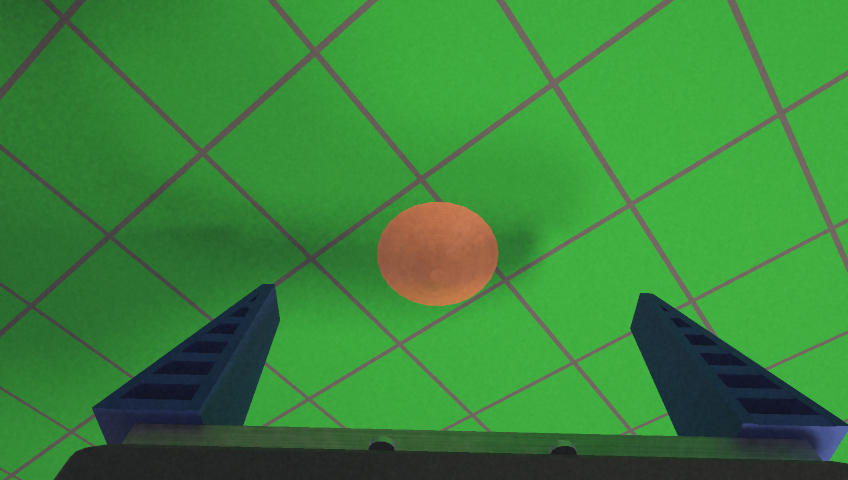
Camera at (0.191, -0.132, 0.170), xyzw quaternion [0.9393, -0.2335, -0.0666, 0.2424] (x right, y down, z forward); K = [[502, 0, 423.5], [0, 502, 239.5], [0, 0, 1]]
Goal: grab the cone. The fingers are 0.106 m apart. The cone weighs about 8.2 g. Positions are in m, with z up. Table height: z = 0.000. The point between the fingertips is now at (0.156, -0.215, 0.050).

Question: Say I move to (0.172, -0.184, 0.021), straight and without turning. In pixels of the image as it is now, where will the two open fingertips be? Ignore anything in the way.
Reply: (285, 155) and (624, 163)

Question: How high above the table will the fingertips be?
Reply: 0.021 m

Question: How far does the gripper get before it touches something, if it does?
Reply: All the way

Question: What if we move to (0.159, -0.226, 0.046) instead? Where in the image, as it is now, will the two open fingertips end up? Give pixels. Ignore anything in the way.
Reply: (308, 316) and (649, 324)

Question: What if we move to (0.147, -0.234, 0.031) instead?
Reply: (302, 319) and (605, 326)

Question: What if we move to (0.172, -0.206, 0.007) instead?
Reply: (332, 195) and (630, 203)
